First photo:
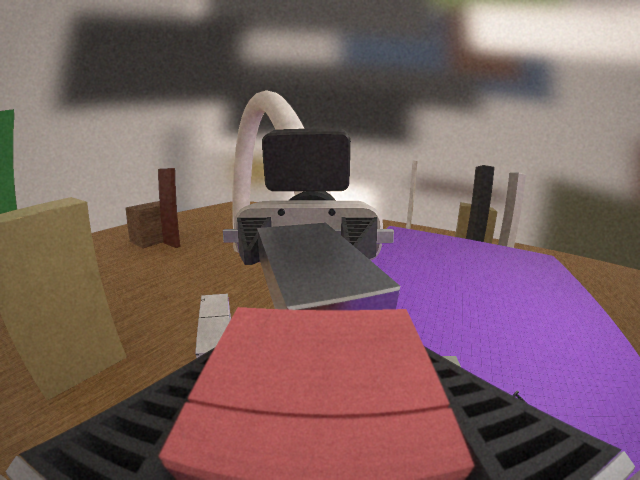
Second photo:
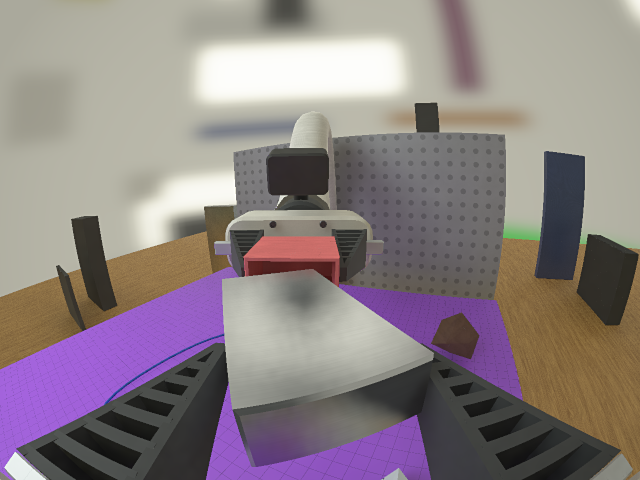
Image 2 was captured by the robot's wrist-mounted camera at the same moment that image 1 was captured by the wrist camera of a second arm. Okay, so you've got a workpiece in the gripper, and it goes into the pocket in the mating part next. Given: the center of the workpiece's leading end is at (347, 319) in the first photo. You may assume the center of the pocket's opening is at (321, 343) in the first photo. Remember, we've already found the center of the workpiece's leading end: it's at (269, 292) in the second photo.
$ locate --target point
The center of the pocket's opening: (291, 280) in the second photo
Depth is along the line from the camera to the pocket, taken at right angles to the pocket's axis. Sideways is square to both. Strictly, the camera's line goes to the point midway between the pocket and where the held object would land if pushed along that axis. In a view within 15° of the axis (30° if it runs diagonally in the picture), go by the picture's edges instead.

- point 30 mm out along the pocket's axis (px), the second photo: (283, 311)
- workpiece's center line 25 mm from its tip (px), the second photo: (283, 316)
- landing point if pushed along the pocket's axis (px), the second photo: (274, 281)
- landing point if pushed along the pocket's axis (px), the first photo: (350, 345)

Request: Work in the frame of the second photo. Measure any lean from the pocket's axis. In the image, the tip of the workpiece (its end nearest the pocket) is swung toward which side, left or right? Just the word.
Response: left

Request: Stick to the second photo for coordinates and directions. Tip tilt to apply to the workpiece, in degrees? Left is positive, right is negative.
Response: -18°

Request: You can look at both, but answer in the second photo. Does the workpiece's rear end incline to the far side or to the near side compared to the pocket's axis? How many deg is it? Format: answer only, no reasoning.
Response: near side, 11 degrees

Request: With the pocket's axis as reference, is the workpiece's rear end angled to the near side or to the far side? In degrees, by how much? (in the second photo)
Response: near side, 11 degrees

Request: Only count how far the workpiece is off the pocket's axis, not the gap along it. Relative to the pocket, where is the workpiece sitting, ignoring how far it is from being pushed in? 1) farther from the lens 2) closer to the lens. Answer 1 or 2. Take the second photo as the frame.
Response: 1

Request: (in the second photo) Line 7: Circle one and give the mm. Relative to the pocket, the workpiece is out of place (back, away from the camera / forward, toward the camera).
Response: Back, away from the camera, 3.3 mm

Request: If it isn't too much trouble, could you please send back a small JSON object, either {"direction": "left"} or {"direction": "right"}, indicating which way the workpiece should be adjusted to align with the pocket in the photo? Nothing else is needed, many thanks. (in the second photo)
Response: {"direction": "right"}

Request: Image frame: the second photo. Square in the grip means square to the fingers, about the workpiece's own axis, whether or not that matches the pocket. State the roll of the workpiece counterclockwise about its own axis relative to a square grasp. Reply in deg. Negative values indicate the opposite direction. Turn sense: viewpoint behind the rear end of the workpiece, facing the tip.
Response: 2

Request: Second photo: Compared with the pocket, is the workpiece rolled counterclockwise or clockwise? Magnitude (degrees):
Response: counterclockwise, 1 degree
